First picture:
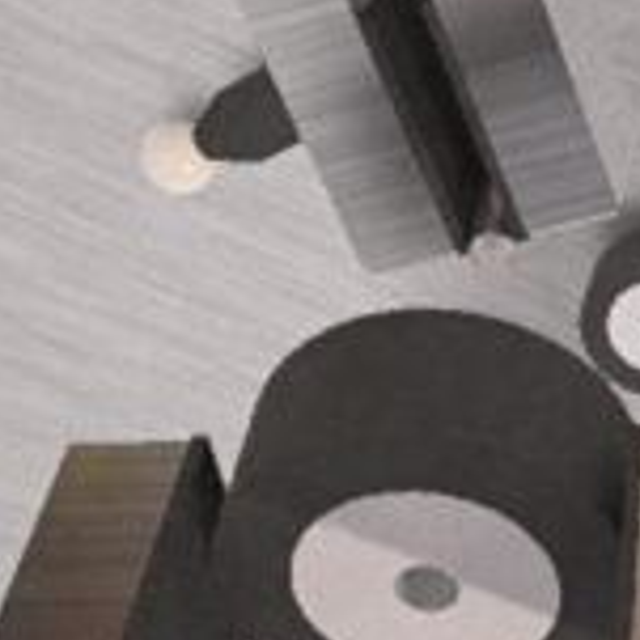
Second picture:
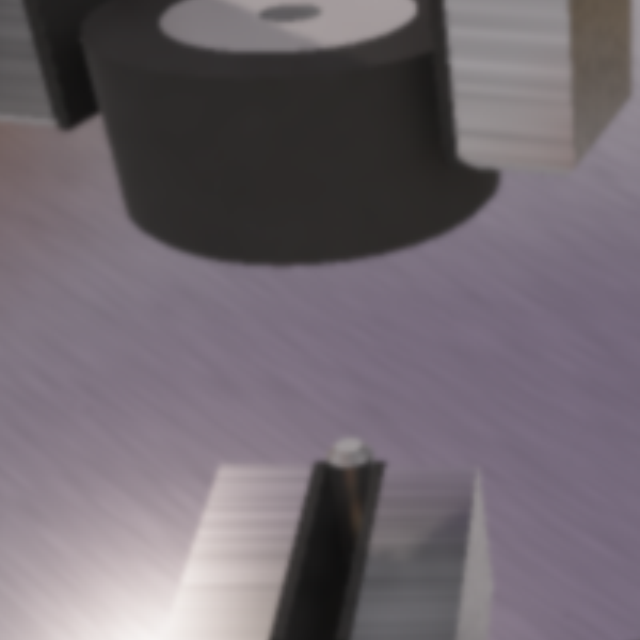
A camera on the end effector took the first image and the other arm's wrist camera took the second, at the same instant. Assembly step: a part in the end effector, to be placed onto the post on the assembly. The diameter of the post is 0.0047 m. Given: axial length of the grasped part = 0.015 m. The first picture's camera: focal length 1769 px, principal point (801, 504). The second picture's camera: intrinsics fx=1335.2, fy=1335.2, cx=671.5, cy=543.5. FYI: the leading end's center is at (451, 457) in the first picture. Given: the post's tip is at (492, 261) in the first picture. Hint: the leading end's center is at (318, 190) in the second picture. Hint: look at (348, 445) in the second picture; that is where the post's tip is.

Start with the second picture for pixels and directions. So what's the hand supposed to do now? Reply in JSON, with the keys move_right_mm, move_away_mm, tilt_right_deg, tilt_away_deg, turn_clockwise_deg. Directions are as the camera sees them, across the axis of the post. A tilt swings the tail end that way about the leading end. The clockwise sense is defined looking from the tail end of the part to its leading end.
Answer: {"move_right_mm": -1.0, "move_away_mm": -0.4, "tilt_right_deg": 0, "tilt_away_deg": 0, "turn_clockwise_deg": 0}
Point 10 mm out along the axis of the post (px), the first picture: (480, 326)
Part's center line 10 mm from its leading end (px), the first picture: (435, 541)
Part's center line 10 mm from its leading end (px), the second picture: (300, 77)
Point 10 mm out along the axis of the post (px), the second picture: (334, 357)
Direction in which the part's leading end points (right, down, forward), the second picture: [-0.01, 0.80, 0.61]
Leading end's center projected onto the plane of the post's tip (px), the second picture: (358, 441)
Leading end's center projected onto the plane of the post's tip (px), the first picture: (486, 268)
